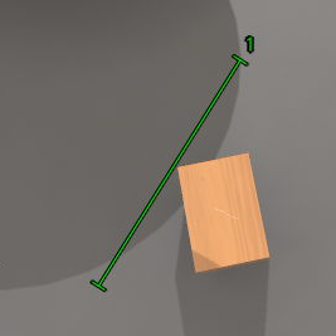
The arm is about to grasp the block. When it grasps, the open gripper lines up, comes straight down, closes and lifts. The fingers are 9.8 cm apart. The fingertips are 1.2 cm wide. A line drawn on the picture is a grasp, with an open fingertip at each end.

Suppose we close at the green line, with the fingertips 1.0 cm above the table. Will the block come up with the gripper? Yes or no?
No
